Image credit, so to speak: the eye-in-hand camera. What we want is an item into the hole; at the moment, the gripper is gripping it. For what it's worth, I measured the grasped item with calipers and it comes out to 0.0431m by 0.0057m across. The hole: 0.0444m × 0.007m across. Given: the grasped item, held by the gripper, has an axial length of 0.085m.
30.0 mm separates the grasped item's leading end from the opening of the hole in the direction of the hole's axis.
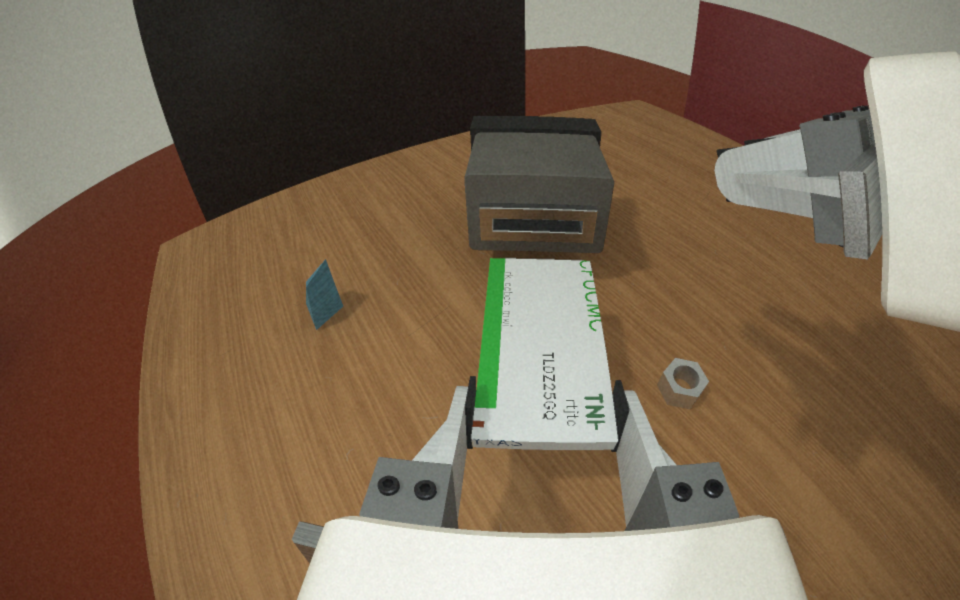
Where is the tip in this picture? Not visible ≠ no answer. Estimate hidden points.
(540, 264)

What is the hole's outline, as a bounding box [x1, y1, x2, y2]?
[492, 219, 583, 233]

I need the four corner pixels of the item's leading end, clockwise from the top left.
(490, 257), (589, 260), (588, 270), (490, 268)

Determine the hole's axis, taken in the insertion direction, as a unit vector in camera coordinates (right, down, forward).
[0.08, -0.70, 0.71]

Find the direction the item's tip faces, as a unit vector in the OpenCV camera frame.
[0.08, -0.69, 0.72]

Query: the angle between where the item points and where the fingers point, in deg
15 deg

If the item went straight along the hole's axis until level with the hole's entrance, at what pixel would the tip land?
(538, 225)

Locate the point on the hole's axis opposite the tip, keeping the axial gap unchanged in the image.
(539, 264)

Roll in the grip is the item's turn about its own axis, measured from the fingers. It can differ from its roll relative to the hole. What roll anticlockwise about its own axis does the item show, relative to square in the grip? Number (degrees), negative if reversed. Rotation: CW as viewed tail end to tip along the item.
1

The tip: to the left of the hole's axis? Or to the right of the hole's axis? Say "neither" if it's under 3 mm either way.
neither

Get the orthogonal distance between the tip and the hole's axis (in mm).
0.1 mm
